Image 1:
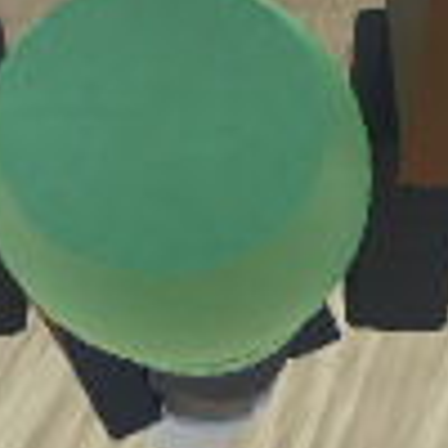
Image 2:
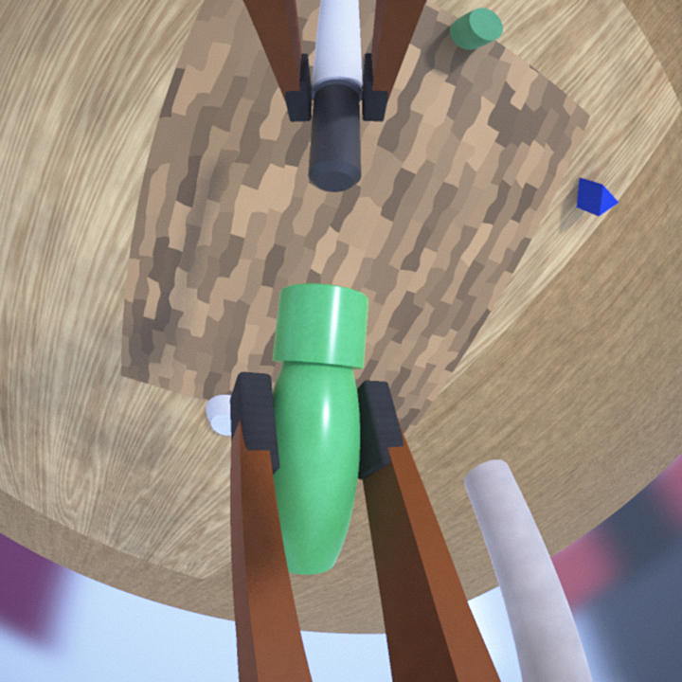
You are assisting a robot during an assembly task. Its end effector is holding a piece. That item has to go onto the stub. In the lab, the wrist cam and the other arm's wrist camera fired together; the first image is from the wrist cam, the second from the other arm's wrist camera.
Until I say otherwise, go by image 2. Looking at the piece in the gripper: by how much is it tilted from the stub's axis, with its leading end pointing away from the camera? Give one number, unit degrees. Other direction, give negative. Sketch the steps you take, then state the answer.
If it were straight, the piece would be seen about 74° from end-on
It's seen about 76° from end-on
Its back end leans 76 - 74 = 2° farther from the camera, so its leading end points closer to the camera
=> -2

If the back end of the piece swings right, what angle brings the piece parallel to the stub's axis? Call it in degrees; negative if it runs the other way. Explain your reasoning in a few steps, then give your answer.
Leading end at (324, 295)
50 mm back along its center line: (305, 523)
If it were straight, that would be at (321, 527)
The difference has a component of 16.3 px left
At about 4.64 px/mm, that's 16.3 / 4.64 = 3.5 mm
Its back end leans asin(3.5 / 50) = 4° that way, so its leading end points right
=> 4

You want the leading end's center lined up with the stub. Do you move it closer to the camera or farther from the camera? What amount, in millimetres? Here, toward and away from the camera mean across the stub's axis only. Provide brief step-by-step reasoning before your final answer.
Leading end at (324, 295), stub at (334, 182)
Gap along the axis ≈ 31.4 mm
Pushed straight on, it lands at (327, 174)
Its miss has a component of 7.2 px closer to the camera
Scale that way ≈ 2.2 px/mm
Offset = 7.2 / 2.2 = 3.3 mm
=> Farther, 3.3 mm

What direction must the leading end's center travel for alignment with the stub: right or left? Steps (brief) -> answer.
Leading end at (324, 295), stub at (334, 182)
Gap along the axis ≈ 31.4 mm
Pushed straight on, it lands at (327, 174)
Its miss has a component of 7.1 px left
Scale that way ≈ 4.0 px/mm
Offset = 7.1 / 4.0 = 1.8 mm
=> Right
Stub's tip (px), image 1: (221, 332)
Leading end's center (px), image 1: (198, 258)
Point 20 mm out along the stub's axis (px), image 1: (230, 305)
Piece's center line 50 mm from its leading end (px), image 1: (169, 154)
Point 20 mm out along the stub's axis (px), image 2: (333, 252)
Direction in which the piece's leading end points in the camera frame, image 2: [0.08, -0.99, 0.13]
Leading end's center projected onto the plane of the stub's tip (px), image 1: (190, 309)

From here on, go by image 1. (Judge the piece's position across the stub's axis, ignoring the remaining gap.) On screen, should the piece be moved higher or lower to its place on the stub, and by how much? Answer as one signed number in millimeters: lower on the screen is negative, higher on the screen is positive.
-2.3 mm

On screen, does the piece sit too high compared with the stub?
Yes
